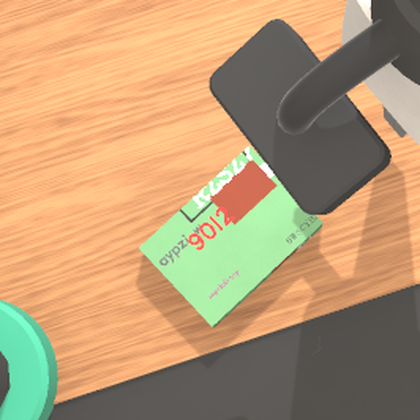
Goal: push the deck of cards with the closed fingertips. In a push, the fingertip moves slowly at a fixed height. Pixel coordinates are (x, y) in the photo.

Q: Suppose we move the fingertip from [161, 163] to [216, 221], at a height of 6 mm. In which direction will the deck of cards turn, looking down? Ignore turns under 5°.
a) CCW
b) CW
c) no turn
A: c
